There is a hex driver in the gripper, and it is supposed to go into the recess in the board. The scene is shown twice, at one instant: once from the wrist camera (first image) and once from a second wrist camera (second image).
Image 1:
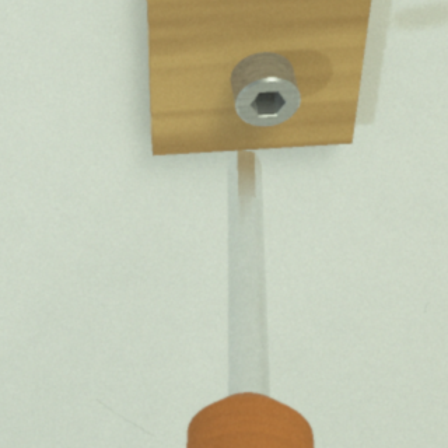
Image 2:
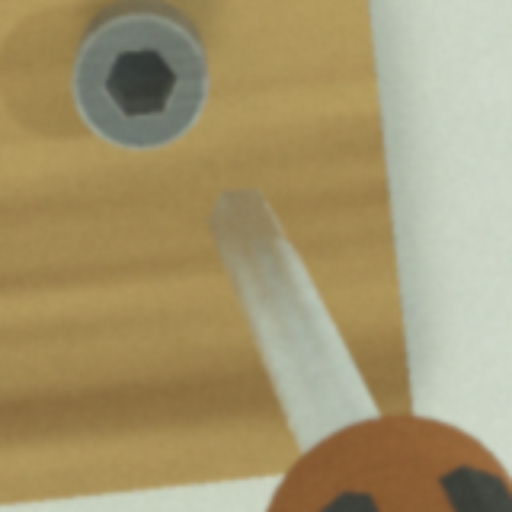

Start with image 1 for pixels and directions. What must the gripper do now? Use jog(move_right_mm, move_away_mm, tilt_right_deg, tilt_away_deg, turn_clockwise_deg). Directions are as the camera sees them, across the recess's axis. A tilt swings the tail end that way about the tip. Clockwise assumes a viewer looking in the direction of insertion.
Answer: jog(5.1, 6.8, 6, 6, -4)
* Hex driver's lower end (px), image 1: (244, 161)
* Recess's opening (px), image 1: (268, 104)
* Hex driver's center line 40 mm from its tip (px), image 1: (248, 386)
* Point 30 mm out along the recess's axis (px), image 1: (300, 249)
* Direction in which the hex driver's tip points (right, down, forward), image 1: [0.11, -0.60, 0.80]
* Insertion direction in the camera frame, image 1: [-0.01, -0.66, 0.75]
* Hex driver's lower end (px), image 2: (240, 217)
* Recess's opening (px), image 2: (140, 83)
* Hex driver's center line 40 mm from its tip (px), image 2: (363, 484)
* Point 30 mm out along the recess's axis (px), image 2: (137, 191)
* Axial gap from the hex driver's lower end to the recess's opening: 0.018 m
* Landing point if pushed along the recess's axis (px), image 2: (232, 150)
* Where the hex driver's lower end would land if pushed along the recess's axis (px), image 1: (229, 79)

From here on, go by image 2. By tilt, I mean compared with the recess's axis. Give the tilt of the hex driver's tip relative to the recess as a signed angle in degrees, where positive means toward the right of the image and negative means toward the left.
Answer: -7°

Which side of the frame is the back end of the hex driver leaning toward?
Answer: Right

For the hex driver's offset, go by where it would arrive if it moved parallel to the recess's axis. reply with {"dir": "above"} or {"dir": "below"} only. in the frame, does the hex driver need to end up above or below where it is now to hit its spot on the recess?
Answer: {"dir": "above"}

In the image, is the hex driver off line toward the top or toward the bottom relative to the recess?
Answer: Toward the bottom

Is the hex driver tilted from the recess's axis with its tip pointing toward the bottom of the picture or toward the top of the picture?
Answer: Up

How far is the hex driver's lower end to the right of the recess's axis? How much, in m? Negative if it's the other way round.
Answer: +0.007
